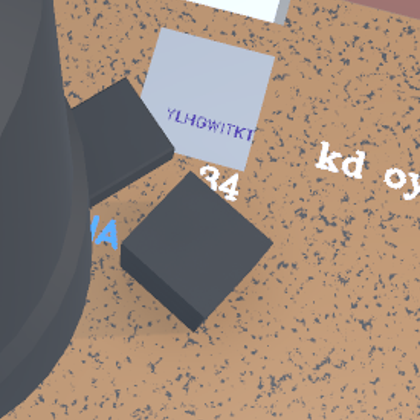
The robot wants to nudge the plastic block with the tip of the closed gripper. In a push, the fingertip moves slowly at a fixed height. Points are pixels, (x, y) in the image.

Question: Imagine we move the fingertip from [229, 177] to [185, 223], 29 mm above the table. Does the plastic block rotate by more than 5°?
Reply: Yes.
